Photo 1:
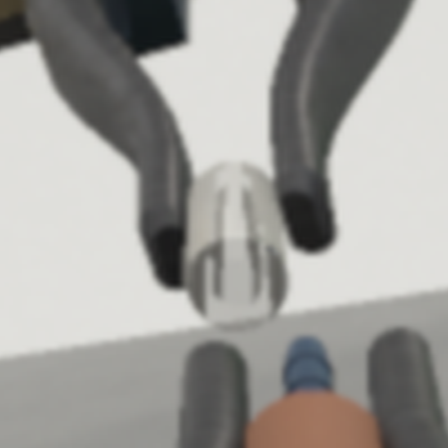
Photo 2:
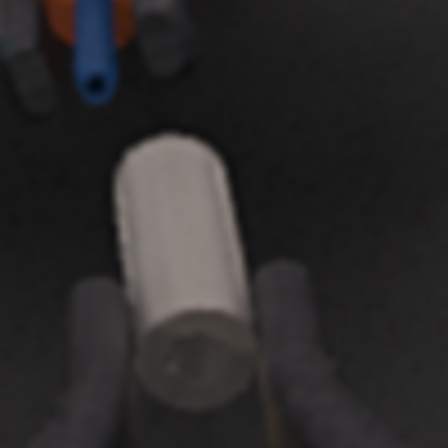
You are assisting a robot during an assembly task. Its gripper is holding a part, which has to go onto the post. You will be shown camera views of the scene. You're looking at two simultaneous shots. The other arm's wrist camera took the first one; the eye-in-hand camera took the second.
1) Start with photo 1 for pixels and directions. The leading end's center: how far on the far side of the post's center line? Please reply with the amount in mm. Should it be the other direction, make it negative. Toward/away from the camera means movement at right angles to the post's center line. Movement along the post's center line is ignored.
1.6

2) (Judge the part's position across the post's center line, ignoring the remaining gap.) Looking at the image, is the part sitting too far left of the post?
Yes

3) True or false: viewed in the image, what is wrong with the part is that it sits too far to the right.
False

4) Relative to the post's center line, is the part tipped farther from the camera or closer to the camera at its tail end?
farther

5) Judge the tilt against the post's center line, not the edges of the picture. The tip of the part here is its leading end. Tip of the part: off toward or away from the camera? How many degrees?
Toward, 3°
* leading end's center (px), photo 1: (237, 283)
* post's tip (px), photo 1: (306, 353)
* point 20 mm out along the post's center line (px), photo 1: (300, 269)
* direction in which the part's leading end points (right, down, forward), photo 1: [0.02, 0.32, -0.95]
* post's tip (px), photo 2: (96, 86)
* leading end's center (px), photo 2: (169, 182)
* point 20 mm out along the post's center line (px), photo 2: (101, 184)
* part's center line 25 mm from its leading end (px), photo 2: (196, 345)
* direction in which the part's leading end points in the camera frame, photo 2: [-0.09, -0.52, 0.85]
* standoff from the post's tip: 20.8 mm
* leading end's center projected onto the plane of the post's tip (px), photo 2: (159, 80)
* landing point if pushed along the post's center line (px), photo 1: (236, 372)
